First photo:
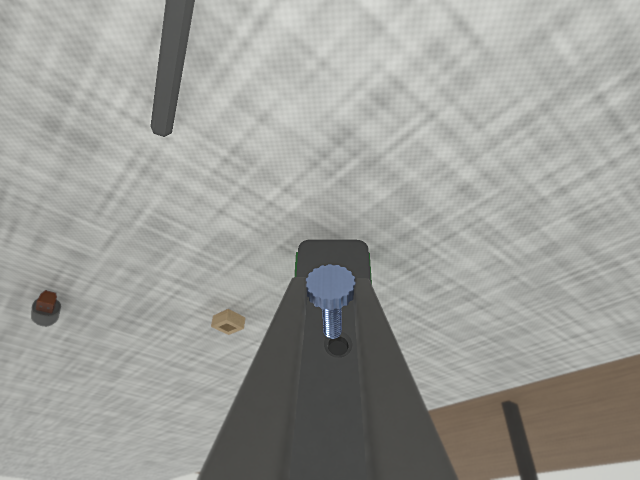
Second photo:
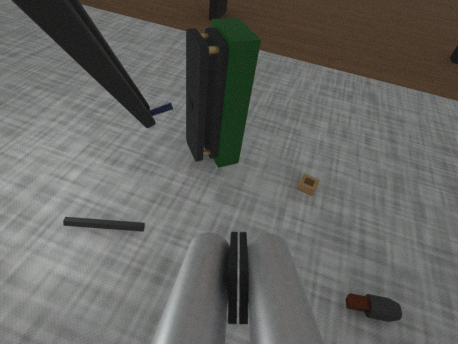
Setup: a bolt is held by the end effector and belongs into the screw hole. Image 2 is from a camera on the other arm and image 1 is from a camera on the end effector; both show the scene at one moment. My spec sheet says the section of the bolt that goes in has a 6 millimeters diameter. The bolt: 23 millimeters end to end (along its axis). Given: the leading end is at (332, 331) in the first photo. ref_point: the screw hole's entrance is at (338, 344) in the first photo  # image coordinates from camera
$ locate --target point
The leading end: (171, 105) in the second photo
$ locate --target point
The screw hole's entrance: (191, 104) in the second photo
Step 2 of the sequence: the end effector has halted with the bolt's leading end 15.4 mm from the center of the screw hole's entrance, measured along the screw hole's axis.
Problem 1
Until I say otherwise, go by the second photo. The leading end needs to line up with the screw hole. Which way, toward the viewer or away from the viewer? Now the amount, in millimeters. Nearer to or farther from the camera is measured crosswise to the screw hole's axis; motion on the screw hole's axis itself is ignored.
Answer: Away, 3.3 mm
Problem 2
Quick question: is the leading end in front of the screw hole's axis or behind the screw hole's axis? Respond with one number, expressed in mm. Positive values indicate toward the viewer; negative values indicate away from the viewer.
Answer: 3.3
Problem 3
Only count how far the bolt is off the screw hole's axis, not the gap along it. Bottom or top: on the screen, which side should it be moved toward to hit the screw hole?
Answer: bottom
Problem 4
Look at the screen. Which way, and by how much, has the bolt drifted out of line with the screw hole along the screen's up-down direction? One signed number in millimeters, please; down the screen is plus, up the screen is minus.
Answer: -1.0 mm
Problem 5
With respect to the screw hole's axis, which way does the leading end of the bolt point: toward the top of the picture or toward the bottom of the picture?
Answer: Up
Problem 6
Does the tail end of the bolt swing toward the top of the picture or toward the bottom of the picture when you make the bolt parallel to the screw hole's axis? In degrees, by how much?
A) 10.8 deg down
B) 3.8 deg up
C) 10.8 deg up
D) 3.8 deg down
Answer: C
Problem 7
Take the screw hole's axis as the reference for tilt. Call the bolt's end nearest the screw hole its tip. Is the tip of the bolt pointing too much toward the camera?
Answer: Yes
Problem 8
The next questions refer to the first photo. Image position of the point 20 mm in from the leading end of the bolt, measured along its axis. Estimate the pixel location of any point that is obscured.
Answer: (330, 288)
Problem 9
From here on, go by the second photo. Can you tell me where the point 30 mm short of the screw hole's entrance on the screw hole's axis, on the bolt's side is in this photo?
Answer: (151, 110)
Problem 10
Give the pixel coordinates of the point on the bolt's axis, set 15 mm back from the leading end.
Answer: (152, 112)
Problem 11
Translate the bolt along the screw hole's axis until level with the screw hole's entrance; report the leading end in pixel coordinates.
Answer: (192, 103)
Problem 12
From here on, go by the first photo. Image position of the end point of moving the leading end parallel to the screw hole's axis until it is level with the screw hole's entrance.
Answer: (332, 351)
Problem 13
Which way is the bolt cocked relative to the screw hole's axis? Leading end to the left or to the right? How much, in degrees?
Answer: Right, 2.7 deg
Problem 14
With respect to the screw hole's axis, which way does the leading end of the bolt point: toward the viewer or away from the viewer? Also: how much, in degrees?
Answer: Toward, 11.6 deg
